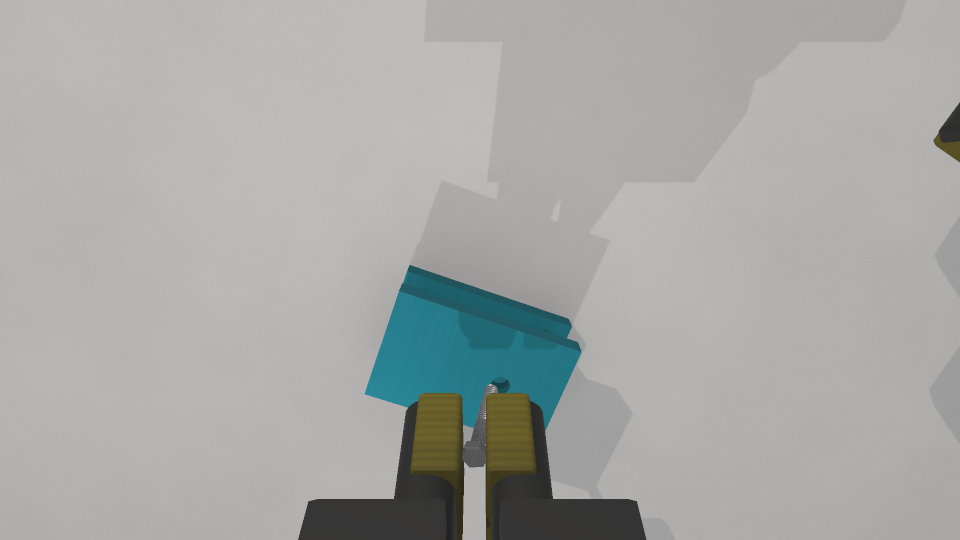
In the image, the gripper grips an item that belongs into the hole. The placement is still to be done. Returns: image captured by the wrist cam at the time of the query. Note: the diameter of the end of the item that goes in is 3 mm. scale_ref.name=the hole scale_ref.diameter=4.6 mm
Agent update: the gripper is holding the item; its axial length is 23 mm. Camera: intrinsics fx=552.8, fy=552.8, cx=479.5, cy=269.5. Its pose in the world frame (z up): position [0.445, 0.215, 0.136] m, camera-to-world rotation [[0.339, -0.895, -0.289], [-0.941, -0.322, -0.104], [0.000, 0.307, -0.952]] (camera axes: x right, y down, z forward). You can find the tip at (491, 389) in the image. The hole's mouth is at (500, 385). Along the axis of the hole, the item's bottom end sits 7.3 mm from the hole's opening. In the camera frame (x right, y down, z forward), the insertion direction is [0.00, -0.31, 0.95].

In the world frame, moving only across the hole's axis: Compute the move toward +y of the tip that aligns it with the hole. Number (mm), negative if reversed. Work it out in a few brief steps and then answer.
Move to the right ≈ 2.0 mm, along [0.39, -0.92, 0.00]
Move away from the viewer ≈ 3.3 mm, along [-0.92, -0.39, 0.00]
y: 2.0 × -0.92 + 3.3 × -0.39 = -3.1 mm
=> -3.1

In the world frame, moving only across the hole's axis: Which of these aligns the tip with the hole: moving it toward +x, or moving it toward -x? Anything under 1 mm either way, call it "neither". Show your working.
Move to the right ≈ 2.0 mm, along [0.39, -0.92, 0.00]
Move away from the viewer ≈ 3.3 mm, along [-0.92, -0.39, 0.00]
x: 2.0 × 0.39 + 3.3 × -0.92 = -2.3 mm
=> -x

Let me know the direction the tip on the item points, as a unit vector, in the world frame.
[0.12, -0.13, -0.98]

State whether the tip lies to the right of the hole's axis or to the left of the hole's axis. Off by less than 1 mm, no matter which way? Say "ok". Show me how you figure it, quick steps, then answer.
Tip at (491, 389), hole at (500, 385)
Gap along the axis ≈ 7.3 mm
Pushed straight in, it lands at (491, 373)
Its miss has a component of 8.6 px to the left
Scale that way ≈ 4.22 px/mm
Offset = 8.6 / 4.22 = 2.0 mm
=> Left

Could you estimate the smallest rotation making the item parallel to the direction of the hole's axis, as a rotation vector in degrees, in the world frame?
[8, 7, 0]

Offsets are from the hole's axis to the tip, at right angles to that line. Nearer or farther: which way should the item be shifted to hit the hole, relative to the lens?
Farther

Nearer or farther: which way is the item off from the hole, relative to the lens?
Nearer

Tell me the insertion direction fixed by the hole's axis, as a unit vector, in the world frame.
[0.00, 0.00, -1.00]

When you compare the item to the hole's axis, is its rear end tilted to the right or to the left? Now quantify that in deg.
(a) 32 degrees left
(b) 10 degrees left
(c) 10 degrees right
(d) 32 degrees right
b

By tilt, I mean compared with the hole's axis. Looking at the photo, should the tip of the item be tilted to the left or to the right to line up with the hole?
To the left.

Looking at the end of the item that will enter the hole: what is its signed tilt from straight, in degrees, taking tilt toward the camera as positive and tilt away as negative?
4°

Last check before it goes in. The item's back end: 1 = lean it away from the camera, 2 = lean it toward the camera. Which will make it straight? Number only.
2

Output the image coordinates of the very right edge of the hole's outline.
(509, 385)

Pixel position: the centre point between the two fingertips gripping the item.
(474, 435)

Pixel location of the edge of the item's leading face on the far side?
(492, 395)

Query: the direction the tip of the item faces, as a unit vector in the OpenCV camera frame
[0.17, -0.37, 0.91]

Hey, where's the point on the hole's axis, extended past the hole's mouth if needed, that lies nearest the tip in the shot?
(501, 402)

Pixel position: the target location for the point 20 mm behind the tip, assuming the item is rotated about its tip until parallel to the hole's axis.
(493, 443)
